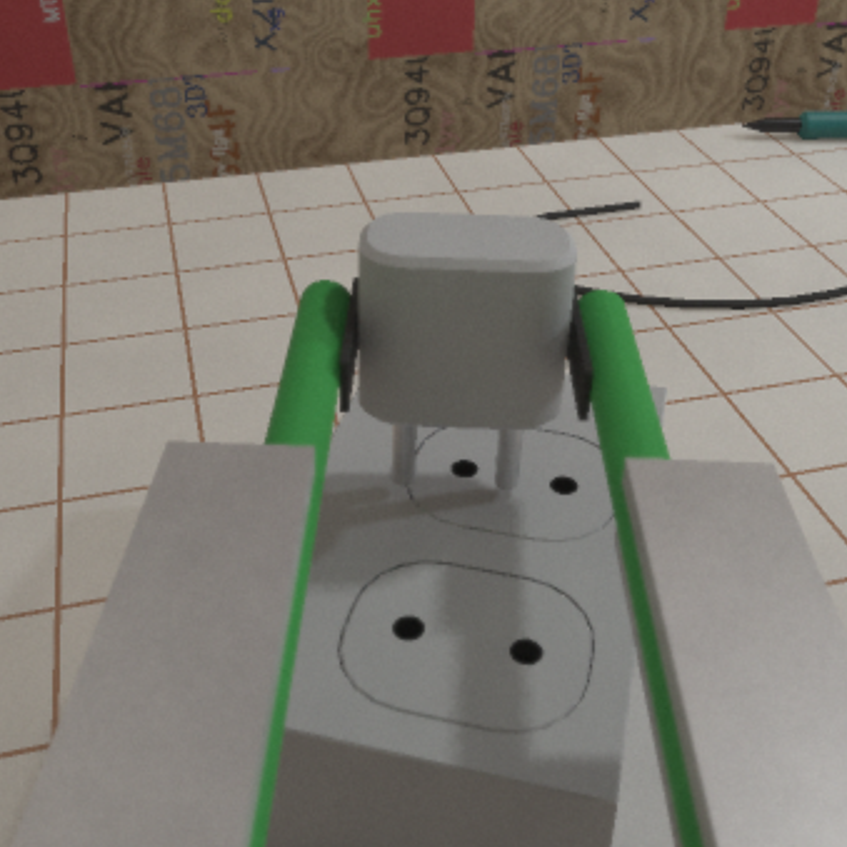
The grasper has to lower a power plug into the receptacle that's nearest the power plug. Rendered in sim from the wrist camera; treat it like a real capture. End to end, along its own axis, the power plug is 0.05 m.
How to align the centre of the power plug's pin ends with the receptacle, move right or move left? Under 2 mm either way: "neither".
Right
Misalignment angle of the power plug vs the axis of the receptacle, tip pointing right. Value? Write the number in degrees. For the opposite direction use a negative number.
-1
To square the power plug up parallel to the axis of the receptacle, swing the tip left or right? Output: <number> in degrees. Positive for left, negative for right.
-1
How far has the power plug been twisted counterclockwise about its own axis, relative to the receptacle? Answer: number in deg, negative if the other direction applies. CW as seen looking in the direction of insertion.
13
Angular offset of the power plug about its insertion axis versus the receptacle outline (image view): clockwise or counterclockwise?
counterclockwise
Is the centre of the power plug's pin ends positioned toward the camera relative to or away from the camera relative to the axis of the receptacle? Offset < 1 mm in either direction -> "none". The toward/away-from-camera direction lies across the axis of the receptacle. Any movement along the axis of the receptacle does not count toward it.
Toward
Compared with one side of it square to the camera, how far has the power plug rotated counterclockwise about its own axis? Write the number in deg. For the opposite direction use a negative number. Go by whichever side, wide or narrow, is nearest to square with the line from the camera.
2
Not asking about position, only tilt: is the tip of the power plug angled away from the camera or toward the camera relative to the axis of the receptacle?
Toward
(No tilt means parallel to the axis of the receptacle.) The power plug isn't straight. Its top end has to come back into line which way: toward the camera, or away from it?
toward
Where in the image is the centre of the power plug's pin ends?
[454, 482]
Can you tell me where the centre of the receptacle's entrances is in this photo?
[513, 477]
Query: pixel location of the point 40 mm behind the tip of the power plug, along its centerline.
[465, 289]
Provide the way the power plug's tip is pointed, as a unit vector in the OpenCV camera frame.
[-0.03, 0.88, 0.47]
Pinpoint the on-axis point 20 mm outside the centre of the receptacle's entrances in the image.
[518, 390]
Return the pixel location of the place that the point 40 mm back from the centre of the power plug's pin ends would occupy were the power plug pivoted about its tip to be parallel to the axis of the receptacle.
[459, 296]
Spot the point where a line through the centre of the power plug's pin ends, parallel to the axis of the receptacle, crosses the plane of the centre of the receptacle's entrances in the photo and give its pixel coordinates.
[454, 490]
